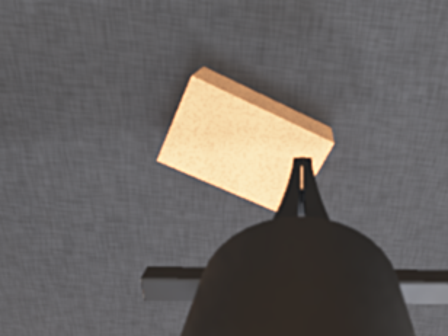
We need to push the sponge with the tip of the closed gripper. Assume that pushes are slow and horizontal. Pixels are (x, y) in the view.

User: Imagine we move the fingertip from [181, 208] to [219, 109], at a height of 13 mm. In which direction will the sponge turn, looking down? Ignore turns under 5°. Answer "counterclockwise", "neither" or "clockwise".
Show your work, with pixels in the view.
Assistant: In the view, it goes mostly up.
The center of mass is at [248, 143].
The push's line passes left of the center of mass.
Pushing up, left of the center of mass, turns it clockwise.
Answer: clockwise
